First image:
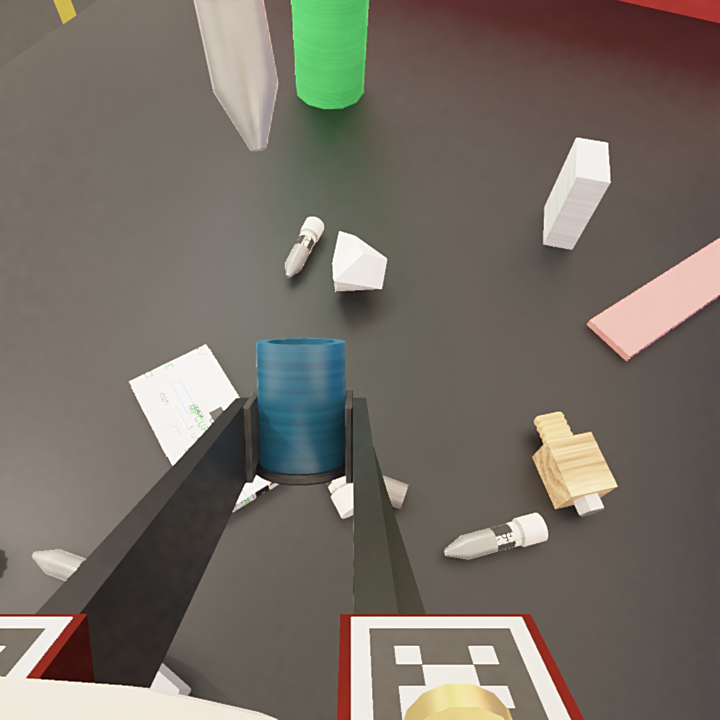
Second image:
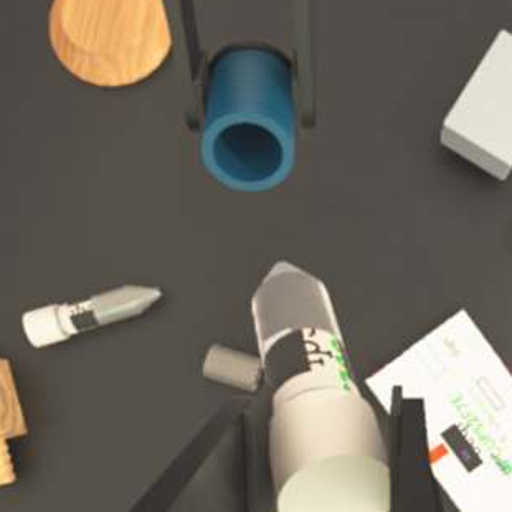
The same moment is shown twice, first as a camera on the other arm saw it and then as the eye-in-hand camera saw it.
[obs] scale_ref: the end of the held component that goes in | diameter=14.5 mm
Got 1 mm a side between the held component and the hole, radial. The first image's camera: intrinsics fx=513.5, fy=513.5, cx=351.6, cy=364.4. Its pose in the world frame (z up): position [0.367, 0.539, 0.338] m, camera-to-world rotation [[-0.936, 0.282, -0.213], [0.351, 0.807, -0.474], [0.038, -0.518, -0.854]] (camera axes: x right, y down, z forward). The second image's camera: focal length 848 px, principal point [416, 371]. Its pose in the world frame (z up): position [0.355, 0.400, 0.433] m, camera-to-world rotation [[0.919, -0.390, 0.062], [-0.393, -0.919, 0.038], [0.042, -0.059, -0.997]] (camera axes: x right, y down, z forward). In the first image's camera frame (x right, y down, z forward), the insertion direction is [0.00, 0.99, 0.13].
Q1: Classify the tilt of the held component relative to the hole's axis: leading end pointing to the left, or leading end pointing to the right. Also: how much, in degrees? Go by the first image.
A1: right, 10°

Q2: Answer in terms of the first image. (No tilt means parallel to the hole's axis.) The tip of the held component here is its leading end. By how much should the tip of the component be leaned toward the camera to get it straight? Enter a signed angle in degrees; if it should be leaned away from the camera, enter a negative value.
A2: 8°

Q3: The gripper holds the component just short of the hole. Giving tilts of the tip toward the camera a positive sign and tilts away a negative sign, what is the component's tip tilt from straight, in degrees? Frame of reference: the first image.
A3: -8°

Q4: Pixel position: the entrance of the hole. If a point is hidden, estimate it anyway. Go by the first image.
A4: [301, 341]

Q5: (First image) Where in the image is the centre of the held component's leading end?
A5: [258, 150]

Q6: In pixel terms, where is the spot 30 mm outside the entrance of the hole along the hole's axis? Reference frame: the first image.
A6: [299, 214]

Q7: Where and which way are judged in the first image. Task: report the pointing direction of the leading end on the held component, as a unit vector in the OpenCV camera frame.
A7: [0.16, 0.94, 0.29]

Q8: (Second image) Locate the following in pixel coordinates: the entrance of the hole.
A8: [248, 153]

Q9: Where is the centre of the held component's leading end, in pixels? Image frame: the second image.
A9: [282, 269]

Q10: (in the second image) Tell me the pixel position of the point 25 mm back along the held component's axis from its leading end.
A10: [299, 340]

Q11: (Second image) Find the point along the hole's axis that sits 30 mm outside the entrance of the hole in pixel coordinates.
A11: [241, 232]

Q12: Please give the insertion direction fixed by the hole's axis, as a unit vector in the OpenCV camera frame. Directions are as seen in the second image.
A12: [-0.09, -0.74, 0.67]

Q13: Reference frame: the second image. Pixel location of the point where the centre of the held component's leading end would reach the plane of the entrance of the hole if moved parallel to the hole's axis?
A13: [286, 147]

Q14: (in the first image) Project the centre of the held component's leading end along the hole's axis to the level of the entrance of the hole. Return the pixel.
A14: [262, 342]

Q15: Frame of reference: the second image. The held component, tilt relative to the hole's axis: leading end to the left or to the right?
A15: left

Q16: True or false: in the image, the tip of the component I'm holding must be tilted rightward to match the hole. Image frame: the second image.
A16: True
